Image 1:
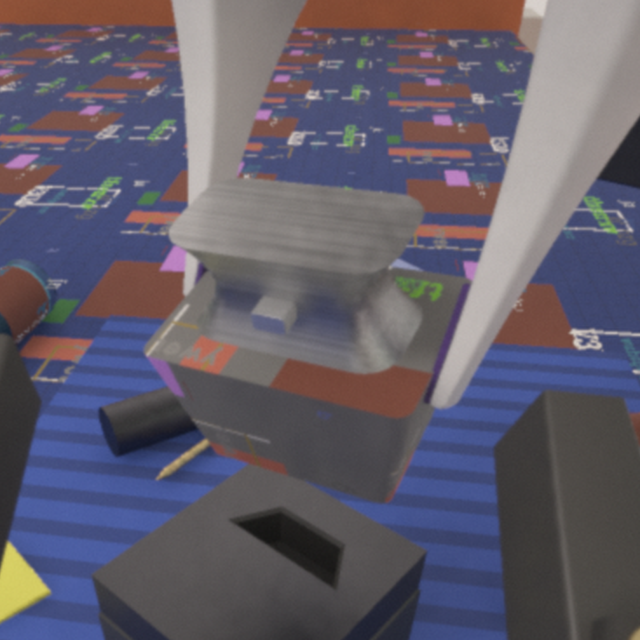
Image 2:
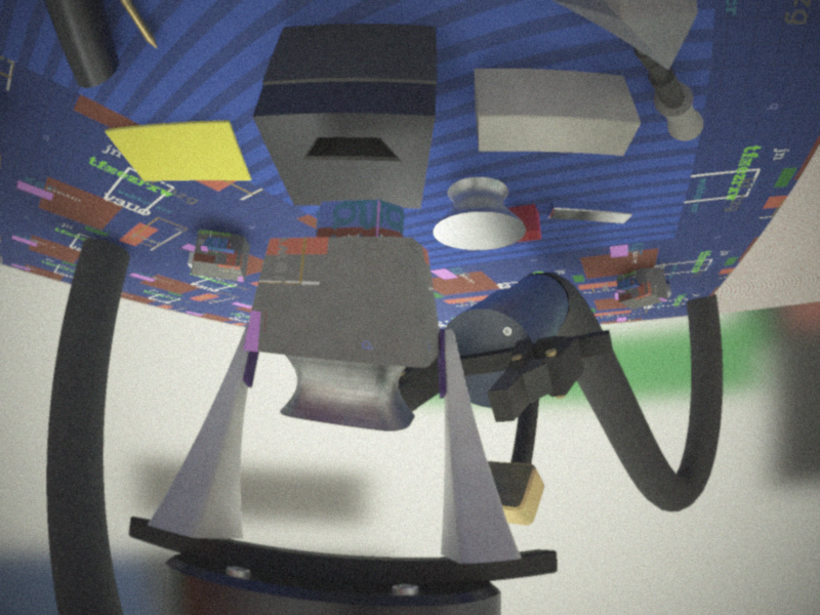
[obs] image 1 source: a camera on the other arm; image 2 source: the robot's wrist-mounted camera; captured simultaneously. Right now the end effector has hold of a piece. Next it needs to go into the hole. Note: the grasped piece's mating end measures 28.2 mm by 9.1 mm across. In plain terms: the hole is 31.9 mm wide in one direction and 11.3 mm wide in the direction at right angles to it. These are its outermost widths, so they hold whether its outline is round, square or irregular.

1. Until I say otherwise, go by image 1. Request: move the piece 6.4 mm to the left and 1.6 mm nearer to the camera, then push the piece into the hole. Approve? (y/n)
No. Tilt the piece's back end 9 deg to the right and 12 deg further from the camera, pivoting on its tip. Roll it 13 deg clockwise, as seen from its back end. Then make that move, and guide it straight in.
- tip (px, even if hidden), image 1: (328, 463)
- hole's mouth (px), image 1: (296, 538)
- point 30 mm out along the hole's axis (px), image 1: (300, 444)
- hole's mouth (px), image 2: (349, 149)
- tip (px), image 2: (354, 203)
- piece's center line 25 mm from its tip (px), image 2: (350, 288)
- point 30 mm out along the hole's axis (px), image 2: (340, 229)
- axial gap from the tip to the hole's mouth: 23.7 mm
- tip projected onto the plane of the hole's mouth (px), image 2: (361, 140)
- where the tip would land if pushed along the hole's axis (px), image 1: (322, 535)

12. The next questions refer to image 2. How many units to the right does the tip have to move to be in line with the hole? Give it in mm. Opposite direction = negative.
-3.5

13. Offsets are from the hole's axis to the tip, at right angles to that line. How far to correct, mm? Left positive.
3.5 mm
